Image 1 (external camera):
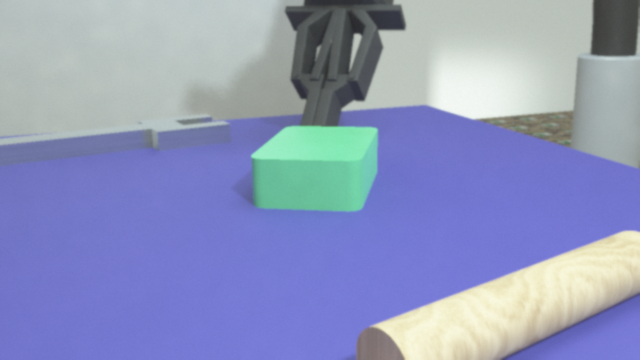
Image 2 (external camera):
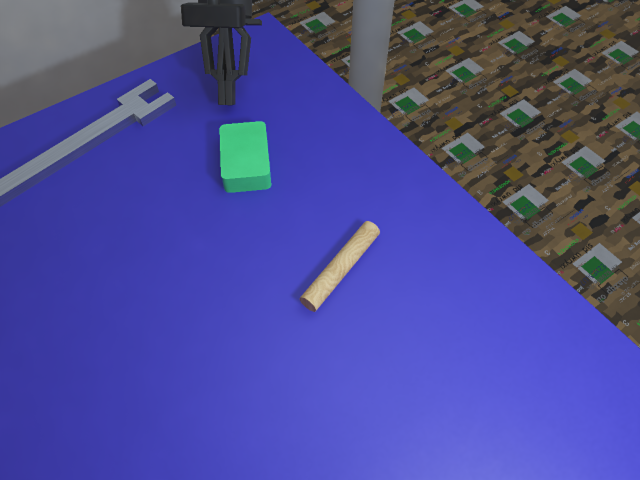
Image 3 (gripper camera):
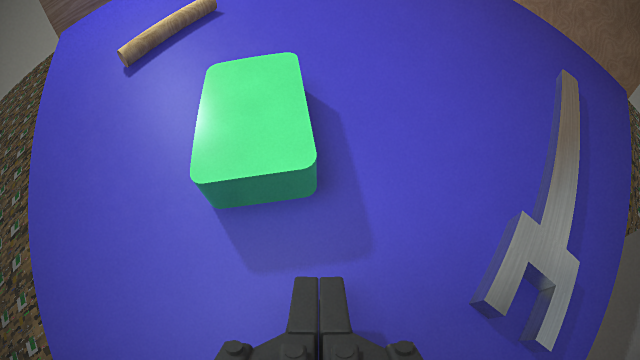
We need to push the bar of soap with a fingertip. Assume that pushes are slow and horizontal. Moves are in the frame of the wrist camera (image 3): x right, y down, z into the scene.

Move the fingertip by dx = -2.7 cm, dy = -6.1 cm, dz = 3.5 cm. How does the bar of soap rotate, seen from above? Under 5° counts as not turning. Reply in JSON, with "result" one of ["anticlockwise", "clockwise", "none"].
{"result": "none"}

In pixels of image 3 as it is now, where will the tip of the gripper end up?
(266, 155)

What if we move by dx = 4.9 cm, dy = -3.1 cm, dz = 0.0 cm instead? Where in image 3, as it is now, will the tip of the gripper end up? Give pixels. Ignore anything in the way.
(442, 223)

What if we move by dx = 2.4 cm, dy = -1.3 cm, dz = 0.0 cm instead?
(382, 271)
